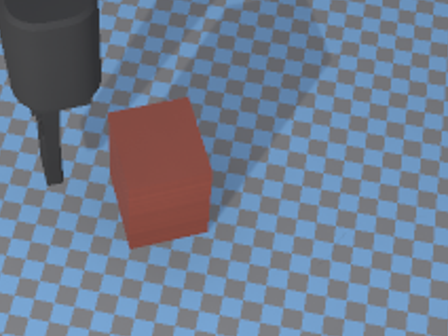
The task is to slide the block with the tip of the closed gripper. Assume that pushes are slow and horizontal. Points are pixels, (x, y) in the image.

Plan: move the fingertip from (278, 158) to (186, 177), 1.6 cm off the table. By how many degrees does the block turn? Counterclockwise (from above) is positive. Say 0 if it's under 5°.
0
